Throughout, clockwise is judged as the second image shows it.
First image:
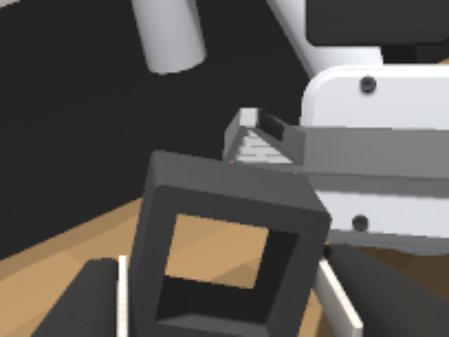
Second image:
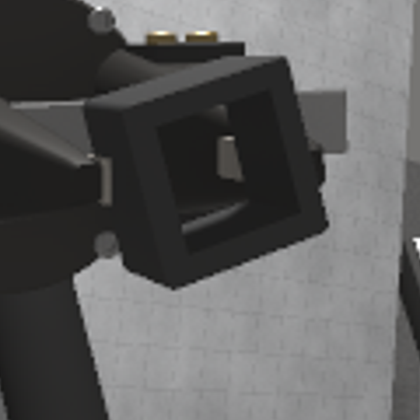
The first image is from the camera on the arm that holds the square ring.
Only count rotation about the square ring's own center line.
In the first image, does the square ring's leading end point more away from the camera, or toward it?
away

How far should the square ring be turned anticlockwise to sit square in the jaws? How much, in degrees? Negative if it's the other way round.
-14
